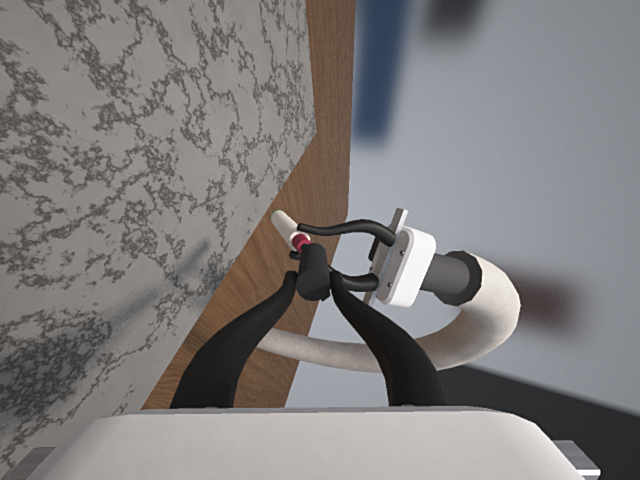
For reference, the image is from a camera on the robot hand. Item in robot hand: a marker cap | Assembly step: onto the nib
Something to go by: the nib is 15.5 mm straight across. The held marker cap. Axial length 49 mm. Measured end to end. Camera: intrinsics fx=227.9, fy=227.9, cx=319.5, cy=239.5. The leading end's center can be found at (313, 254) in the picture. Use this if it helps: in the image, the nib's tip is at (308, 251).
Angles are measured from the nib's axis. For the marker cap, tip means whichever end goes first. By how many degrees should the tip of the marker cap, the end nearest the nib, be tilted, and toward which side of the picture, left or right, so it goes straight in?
19° to the left
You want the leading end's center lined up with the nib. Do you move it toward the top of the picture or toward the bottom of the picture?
Down
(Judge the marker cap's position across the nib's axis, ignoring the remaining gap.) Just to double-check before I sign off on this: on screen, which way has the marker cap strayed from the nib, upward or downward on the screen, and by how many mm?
Upward, 3.8 mm
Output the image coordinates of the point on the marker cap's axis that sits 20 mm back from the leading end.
(313, 265)
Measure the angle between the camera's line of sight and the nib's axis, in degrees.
28
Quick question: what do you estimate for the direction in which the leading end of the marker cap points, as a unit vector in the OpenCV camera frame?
[-0.02, -0.29, 0.96]
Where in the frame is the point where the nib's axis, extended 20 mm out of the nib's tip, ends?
(317, 260)
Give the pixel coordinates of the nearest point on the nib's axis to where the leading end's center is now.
(315, 259)
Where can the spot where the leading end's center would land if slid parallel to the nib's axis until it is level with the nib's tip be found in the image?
(307, 247)
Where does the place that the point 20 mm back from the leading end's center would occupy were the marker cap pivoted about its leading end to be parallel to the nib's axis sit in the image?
(323, 265)
